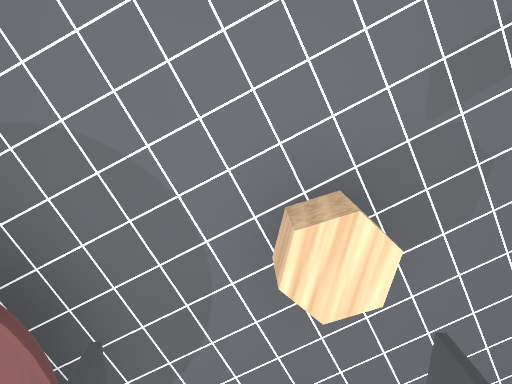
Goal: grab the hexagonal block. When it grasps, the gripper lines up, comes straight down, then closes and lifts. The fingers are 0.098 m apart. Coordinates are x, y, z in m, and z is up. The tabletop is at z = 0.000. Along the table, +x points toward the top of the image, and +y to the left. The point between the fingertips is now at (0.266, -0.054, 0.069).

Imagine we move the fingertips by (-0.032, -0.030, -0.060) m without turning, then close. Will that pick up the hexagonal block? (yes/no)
no

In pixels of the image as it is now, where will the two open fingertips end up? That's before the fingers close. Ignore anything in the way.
(220, 327) and (415, 322)

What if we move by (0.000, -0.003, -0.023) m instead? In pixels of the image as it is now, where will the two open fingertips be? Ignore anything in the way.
(137, 322) and (404, 315)
